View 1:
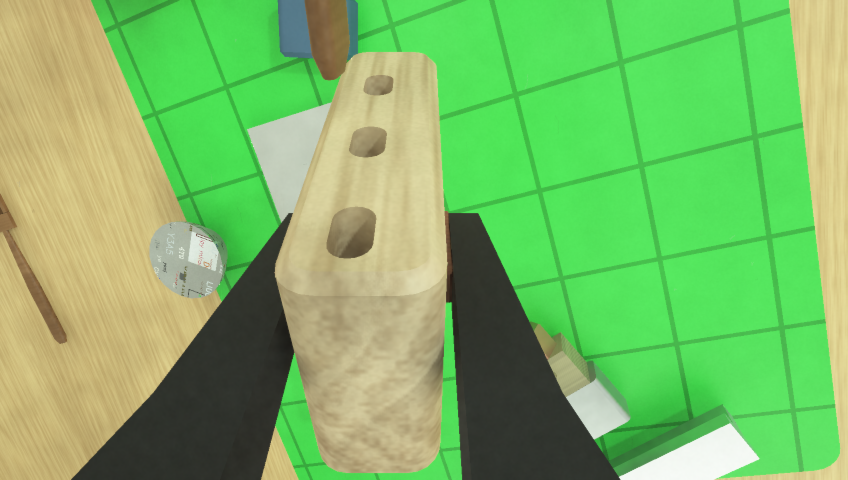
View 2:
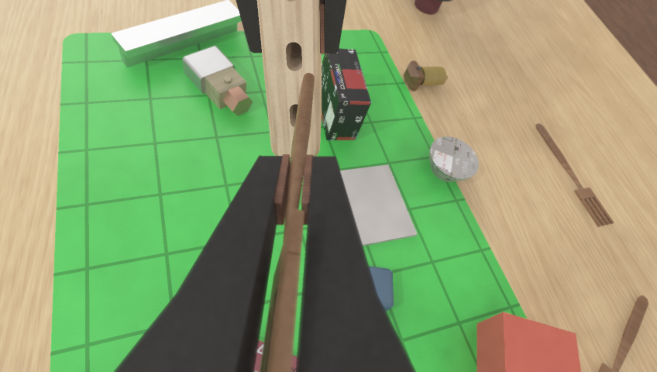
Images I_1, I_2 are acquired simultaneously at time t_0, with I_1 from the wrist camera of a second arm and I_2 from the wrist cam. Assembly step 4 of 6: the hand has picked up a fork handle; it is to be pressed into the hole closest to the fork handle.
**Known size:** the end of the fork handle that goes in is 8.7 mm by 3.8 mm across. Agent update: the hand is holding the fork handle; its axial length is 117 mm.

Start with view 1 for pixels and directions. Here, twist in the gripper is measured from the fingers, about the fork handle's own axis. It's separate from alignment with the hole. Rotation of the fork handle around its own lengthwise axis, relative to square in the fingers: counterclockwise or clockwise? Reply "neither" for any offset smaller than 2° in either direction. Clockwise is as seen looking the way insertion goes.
clockwise

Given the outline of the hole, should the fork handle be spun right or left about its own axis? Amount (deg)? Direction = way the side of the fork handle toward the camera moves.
15° right

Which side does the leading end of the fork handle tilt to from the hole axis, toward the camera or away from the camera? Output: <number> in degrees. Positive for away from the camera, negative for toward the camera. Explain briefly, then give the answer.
If it were straight, the fork handle would be seen about 70° from end-on
It's seen about 70° from end-on
Its rear end leans 70 - 70 = 0°
Final answer: 0

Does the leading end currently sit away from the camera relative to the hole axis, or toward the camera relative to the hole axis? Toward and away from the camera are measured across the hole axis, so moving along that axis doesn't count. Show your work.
View 1: leading end at (334, 74), hole at (368, 141)
View 2: leading end at (307, 80), hole at (294, 56)
Let g be the gap along the axis, d the offset away from view 1's camera, and s the offset to the right in view 1
s ≈ -4.4 mm
In view 1 it looks 10.6 mm out along the axis: 0.89 g + 0.46 d + 0.01 s = 10.6
In view 2 it looks 6.4 mm out along the axis: 0.34 g + 0.86 d + 0.37 s = 6.4
Solving: g = 9.0 mm, d = 5.8 mm
Final answer: away

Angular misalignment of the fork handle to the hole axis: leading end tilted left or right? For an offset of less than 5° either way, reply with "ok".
ok
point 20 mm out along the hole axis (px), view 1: (358, 7)
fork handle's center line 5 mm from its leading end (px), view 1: (330, 41)
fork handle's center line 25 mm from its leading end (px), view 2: (303, 113)
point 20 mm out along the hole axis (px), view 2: (289, 78)
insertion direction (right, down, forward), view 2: [0.00, -0.61, 0.80]
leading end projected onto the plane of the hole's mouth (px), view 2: (308, 70)
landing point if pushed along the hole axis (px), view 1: (340, 127)
